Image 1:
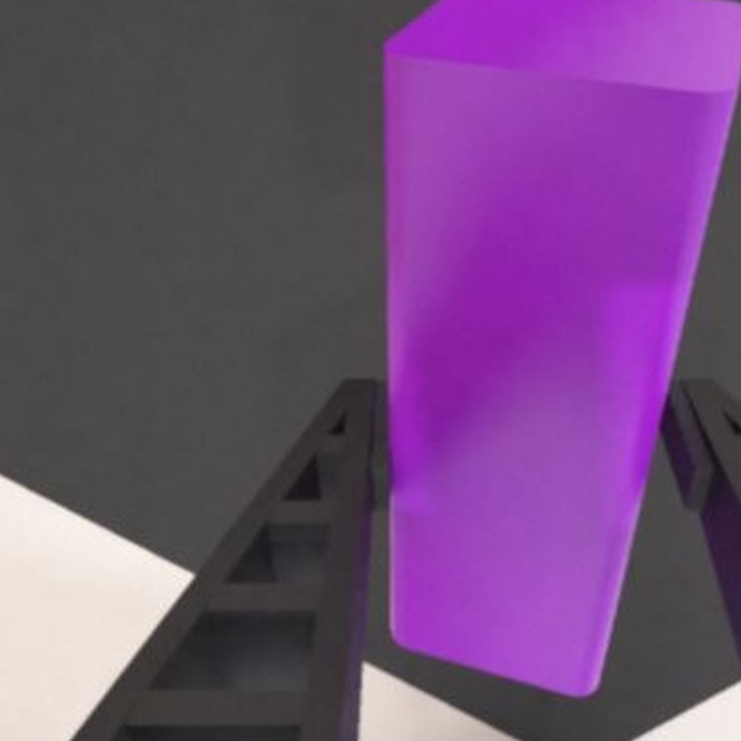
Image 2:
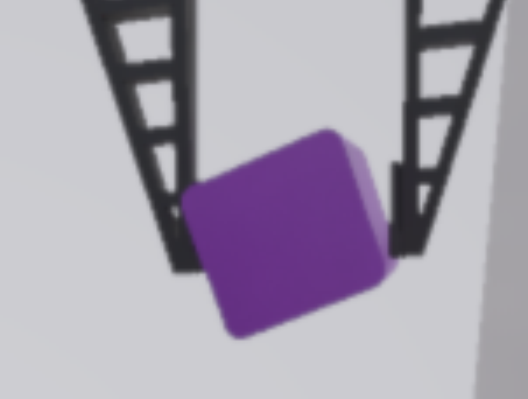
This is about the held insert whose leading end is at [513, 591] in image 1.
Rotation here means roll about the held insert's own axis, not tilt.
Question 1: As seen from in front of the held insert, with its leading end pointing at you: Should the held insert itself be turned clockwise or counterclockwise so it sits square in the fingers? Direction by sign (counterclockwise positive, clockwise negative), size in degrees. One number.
-18.4

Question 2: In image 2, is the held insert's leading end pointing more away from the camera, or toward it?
Toward

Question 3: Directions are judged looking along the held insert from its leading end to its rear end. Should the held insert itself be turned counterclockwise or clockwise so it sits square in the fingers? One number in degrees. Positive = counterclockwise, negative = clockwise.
-18.4
